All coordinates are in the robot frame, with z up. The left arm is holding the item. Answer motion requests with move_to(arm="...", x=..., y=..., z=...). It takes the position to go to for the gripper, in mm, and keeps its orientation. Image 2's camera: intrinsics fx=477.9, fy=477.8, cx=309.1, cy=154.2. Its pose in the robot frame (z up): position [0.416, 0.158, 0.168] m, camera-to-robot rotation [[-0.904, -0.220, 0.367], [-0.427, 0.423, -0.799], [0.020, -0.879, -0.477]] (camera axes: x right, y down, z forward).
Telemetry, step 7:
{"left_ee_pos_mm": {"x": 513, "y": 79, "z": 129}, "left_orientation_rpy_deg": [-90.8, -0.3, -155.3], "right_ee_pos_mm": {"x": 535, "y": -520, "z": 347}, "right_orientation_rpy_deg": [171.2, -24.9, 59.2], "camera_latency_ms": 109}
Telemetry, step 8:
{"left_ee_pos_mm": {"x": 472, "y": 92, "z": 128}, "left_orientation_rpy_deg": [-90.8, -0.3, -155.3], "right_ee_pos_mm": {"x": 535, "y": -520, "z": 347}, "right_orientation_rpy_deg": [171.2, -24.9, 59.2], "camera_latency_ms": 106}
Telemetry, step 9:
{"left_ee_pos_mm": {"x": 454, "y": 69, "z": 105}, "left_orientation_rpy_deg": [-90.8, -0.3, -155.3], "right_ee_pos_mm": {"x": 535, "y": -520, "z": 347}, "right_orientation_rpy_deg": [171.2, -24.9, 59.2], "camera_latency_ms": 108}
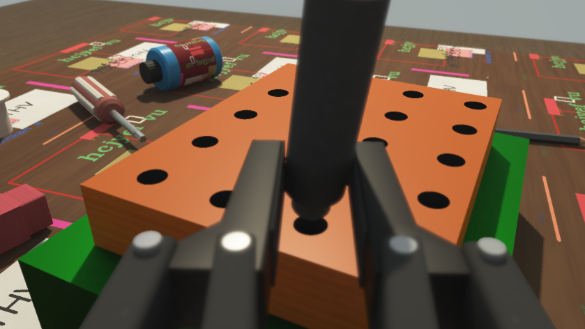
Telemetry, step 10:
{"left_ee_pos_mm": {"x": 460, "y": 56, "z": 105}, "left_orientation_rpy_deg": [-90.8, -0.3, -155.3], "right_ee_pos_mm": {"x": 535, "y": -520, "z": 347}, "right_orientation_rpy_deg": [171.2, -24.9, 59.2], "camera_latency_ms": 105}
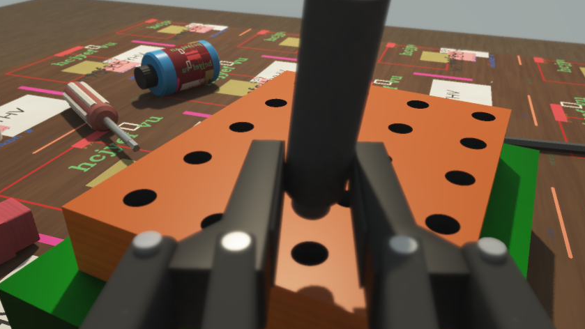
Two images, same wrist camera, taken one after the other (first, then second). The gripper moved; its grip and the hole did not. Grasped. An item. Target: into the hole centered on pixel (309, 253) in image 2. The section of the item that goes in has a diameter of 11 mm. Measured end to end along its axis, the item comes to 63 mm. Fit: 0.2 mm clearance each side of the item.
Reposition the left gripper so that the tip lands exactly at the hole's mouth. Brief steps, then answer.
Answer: Now at {"x": 460, "y": 56, "z": 105}
Move by {"x": 1, "y": -2, "z": -19}
x: 460 + 1 = 461
y: 56 - 2 = 54
z: 105 - 19 = 86
Answer: move_to(arm="left", x=461, y=54, z=86)
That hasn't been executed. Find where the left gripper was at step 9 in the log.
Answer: {"x": 454, "y": 69, "z": 105}
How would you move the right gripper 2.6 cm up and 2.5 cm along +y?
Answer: move_to(arm="right", x=535, y=-495, z=373)
